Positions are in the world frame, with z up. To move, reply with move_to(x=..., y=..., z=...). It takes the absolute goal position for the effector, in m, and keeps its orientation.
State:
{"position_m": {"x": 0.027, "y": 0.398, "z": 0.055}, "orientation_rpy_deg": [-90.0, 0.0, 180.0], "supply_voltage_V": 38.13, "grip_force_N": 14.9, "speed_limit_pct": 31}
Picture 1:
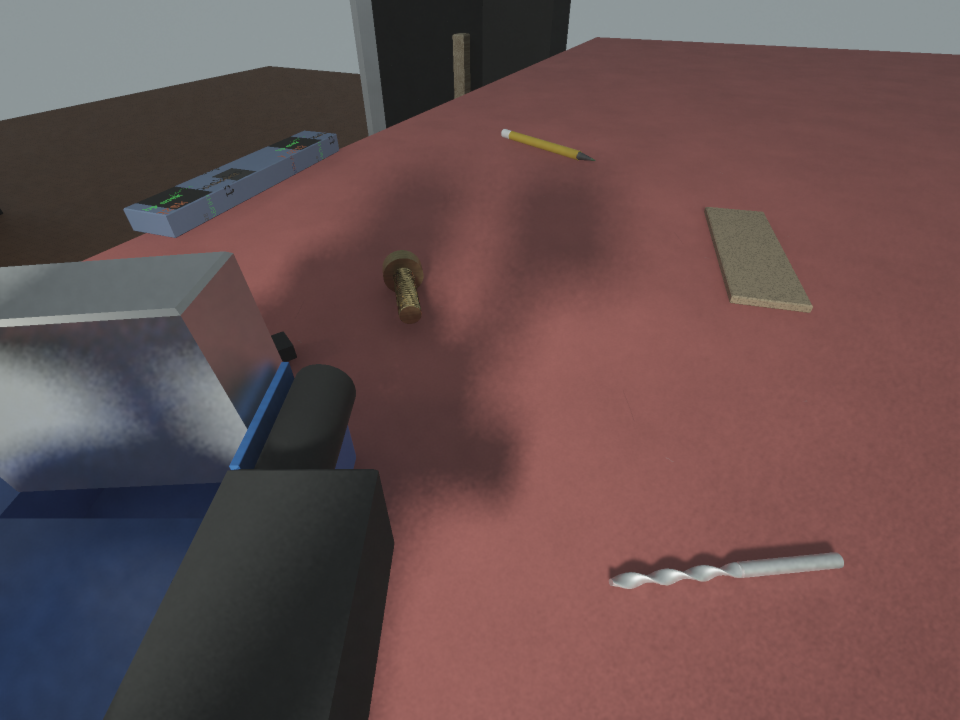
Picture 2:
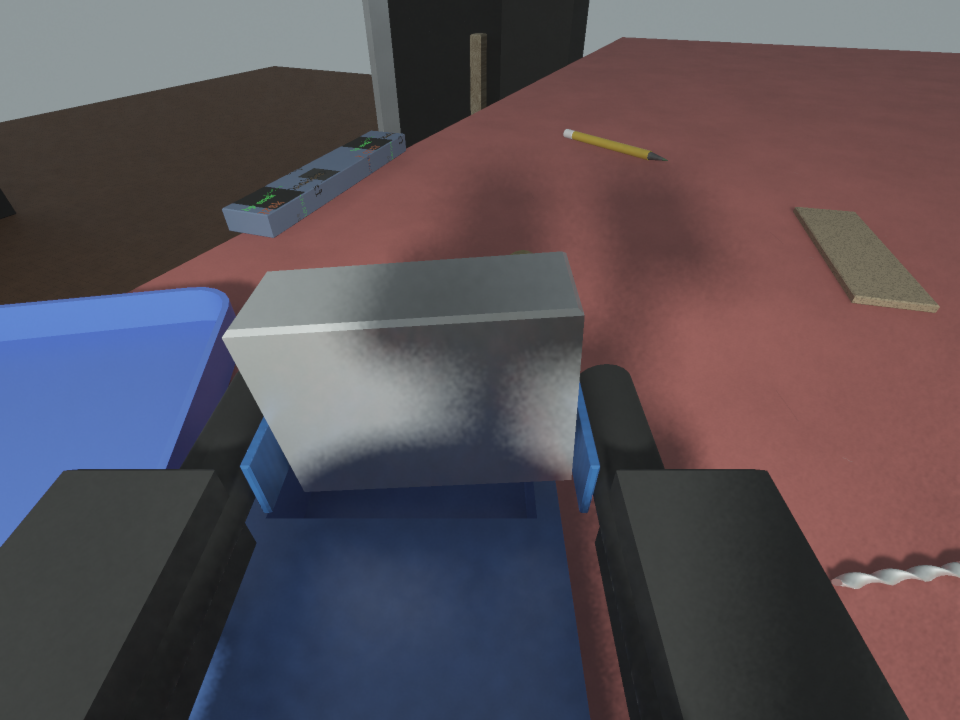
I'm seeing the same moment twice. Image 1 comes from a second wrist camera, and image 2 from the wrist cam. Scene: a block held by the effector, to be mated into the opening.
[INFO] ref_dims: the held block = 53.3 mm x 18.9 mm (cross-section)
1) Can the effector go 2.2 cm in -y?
move_to(x=0.027, y=0.376, z=0.055)

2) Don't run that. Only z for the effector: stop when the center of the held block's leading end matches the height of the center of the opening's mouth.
move_to(x=0.027, y=0.398, z=0.044)
